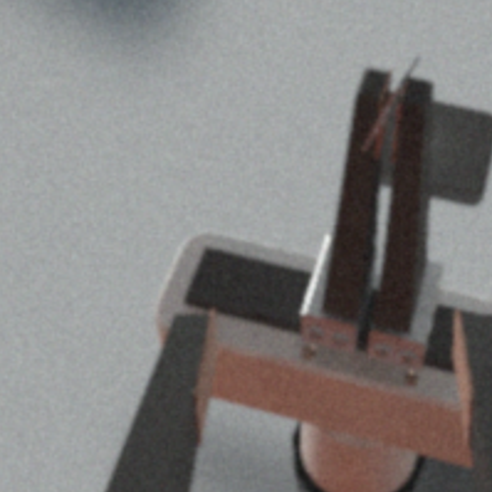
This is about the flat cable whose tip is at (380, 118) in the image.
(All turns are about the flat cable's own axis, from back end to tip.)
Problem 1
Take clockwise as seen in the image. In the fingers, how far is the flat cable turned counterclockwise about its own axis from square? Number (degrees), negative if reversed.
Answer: -18
